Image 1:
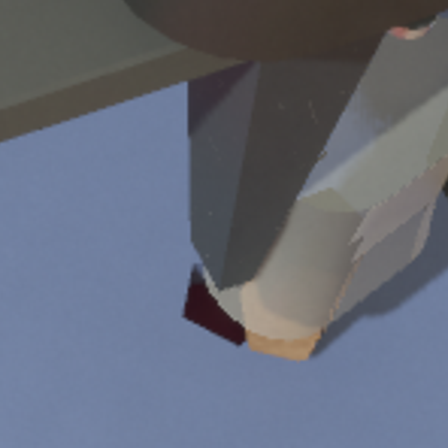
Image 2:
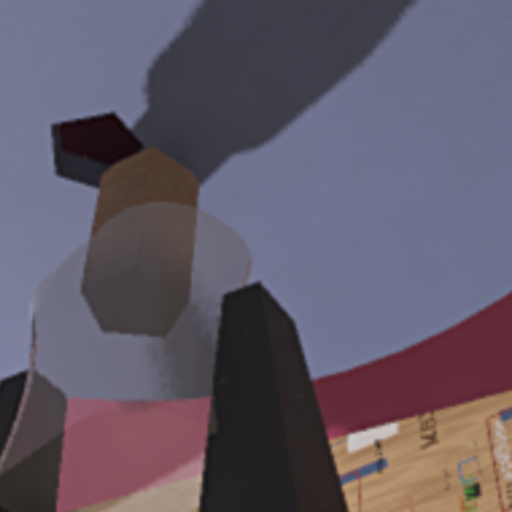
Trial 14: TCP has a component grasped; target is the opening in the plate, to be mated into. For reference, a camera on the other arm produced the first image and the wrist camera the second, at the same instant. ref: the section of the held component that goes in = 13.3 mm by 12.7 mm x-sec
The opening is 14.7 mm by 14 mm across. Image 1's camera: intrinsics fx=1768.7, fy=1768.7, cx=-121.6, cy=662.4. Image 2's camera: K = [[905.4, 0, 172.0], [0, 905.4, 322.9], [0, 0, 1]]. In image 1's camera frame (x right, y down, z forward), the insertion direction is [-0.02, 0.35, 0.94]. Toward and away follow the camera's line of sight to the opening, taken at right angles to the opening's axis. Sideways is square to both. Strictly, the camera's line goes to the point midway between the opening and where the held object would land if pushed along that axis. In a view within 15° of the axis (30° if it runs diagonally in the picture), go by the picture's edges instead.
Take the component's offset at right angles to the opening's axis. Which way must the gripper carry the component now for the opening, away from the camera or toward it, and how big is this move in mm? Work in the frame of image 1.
Away from the camera, 1.9 mm.
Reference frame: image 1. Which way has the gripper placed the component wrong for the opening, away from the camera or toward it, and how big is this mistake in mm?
Toward the camera, 1.9 mm.
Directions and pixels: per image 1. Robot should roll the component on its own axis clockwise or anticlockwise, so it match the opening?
clockwise
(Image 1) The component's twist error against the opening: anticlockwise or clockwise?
The twist error is anticlockwise.
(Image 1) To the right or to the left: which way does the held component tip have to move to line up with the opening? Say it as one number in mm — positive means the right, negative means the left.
-7.9
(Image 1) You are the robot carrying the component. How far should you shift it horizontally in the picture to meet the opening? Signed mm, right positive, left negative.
-7.9 mm
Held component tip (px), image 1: [279, 328]
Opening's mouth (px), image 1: [230, 299]
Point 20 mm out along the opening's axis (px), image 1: [263, 216]
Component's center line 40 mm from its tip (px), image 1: [358, 152]
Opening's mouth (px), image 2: [98, 153]
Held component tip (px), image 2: [152, 177]
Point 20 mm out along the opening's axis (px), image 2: [78, 260]
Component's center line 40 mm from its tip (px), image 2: [119, 419]
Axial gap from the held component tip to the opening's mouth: 0.4 mm
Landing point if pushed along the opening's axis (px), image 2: [152, 175]
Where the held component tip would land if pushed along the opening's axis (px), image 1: [279, 330]
